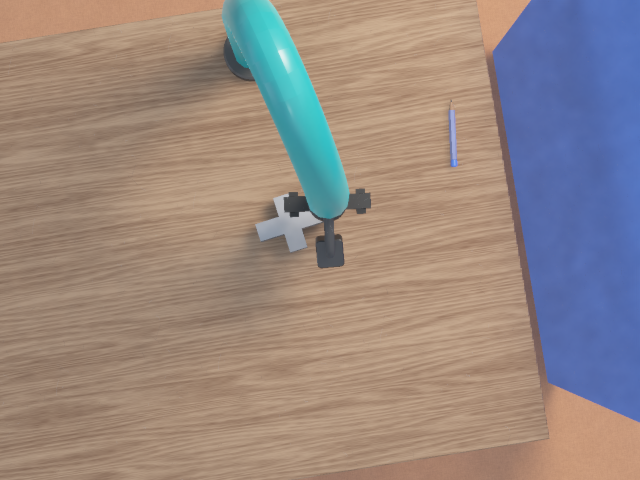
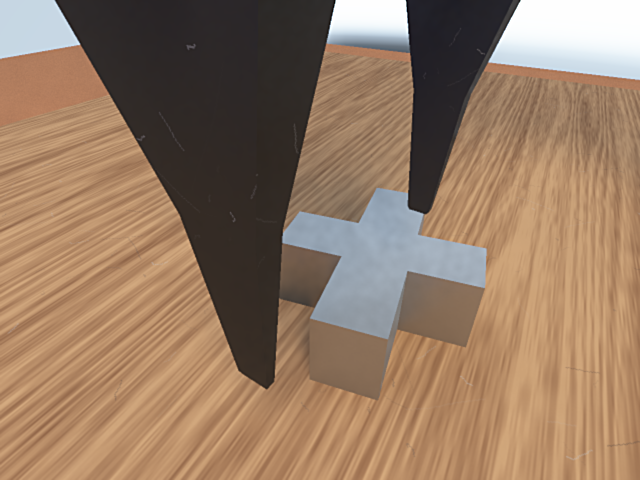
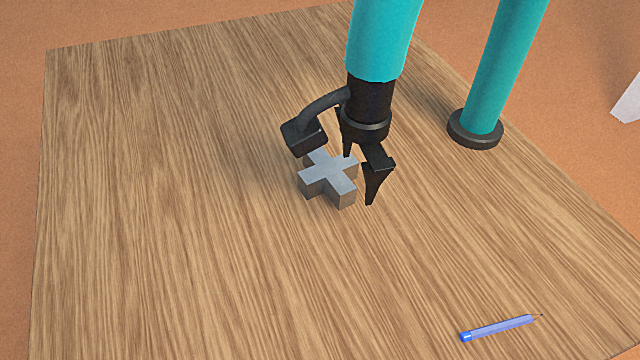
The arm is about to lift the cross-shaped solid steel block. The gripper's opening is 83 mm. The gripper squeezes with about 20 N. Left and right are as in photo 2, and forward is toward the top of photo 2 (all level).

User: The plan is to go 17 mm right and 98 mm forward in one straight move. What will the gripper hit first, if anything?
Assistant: Nothing
